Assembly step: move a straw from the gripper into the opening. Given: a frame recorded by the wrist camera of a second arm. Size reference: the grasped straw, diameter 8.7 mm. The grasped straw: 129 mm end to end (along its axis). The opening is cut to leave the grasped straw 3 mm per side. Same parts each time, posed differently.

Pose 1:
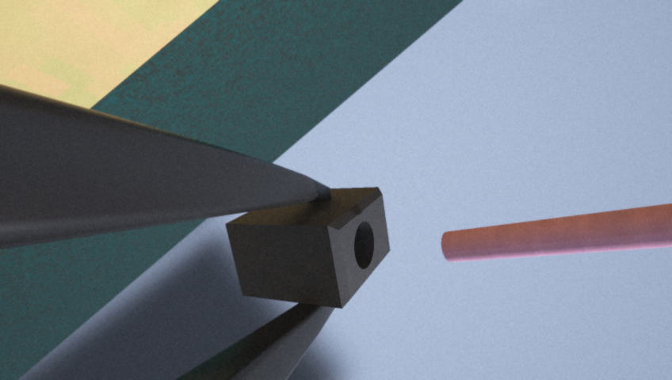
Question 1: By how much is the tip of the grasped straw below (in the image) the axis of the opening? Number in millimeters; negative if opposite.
-0.5
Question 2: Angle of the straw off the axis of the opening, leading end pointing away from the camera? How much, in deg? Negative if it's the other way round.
14.4
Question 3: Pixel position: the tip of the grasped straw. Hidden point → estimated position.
[448, 246]
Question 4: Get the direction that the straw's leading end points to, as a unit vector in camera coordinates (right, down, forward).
[-0.73, 0.18, 0.66]

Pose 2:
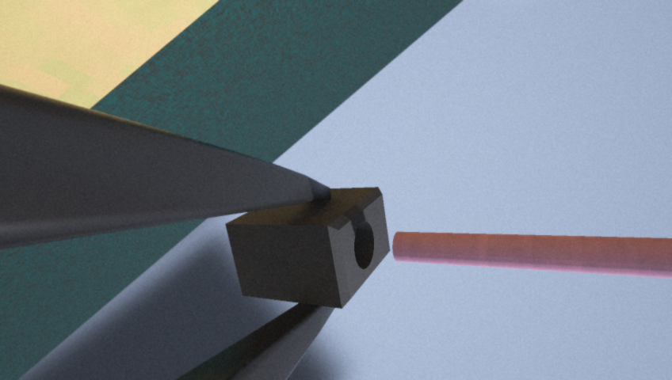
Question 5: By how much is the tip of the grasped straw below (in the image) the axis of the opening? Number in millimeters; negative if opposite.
0.0
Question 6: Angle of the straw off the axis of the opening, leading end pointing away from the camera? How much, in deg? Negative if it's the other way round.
0.0
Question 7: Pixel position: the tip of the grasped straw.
[397, 246]
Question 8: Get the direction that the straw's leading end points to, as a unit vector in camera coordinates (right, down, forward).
[-0.88, 0.03, 0.48]

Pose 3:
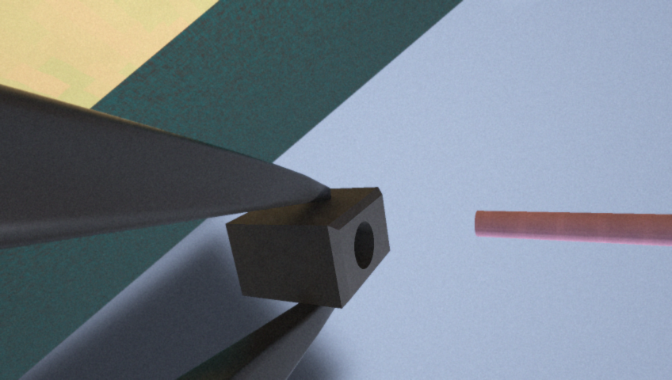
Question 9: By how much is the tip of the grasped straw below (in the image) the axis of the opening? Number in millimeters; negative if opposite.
-7.8
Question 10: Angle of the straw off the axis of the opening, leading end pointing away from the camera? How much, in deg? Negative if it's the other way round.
2.0
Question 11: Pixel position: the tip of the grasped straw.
[477, 223]
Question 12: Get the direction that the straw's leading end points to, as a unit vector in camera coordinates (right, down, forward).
[-0.86, 0.01, 0.51]

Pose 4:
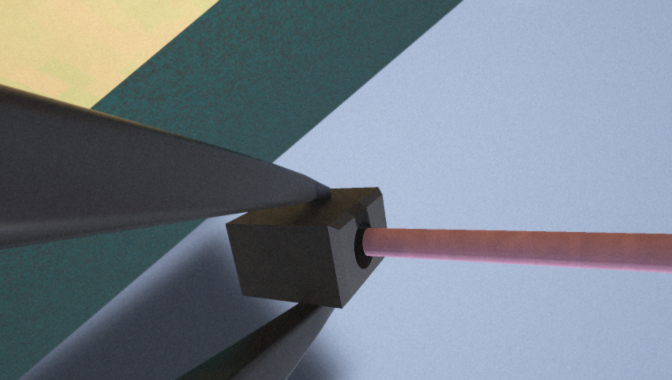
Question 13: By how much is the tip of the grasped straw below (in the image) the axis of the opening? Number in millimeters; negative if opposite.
-1.0
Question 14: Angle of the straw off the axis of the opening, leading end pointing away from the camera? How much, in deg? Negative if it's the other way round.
0.0
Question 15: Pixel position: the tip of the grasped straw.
[368, 241]
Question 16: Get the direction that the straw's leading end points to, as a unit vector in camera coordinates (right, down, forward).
[-0.88, 0.03, 0.48]

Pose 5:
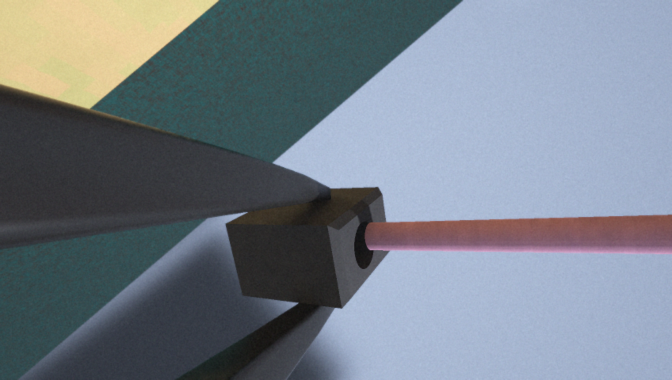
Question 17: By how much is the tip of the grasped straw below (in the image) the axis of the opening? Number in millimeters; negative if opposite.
-2.7
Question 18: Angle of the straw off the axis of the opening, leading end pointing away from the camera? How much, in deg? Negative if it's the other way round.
2.5
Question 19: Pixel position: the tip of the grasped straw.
[371, 236]
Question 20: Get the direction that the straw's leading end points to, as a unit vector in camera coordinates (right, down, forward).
[-0.86, 0.07, 0.51]

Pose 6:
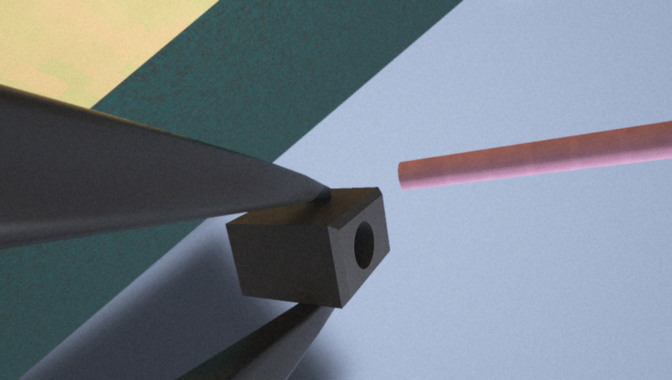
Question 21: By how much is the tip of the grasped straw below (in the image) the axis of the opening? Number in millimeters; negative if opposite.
-21.0
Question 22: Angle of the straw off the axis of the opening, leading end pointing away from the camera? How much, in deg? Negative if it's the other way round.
-2.6
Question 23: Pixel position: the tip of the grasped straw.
[402, 176]
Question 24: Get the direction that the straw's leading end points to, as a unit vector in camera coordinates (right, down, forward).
[-0.89, 0.12, 0.43]

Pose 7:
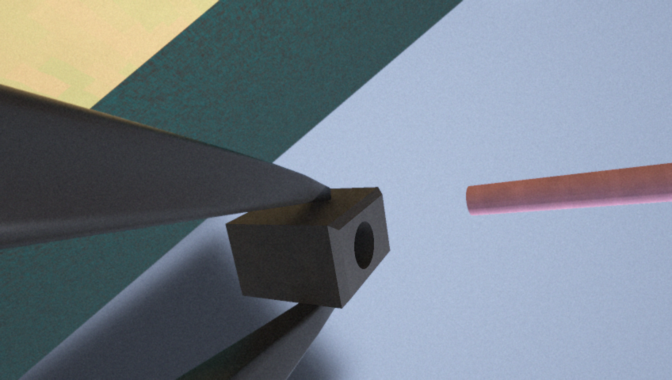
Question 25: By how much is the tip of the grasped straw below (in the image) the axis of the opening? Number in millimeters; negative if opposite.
-13.6
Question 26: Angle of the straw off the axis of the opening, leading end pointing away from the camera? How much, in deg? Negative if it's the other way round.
7.2
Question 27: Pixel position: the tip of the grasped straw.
[470, 200]
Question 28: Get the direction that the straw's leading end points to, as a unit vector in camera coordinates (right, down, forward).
[-0.81, 0.11, 0.58]

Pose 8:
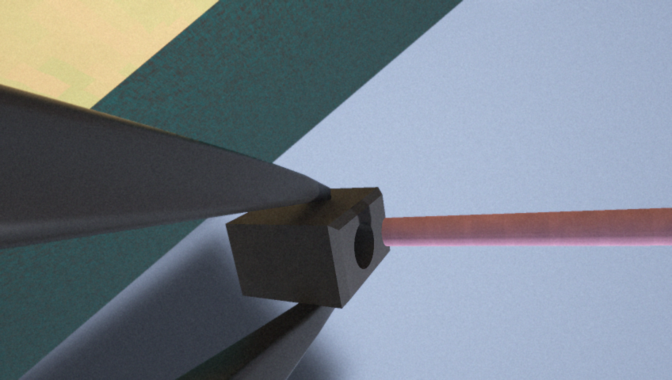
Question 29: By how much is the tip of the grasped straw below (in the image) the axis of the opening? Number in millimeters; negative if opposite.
-4.2
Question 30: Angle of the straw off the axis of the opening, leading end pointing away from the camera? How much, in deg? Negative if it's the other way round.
-2.3
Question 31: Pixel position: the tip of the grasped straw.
[386, 231]
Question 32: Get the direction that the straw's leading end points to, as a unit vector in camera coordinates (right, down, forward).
[-0.90, 0.06, 0.44]
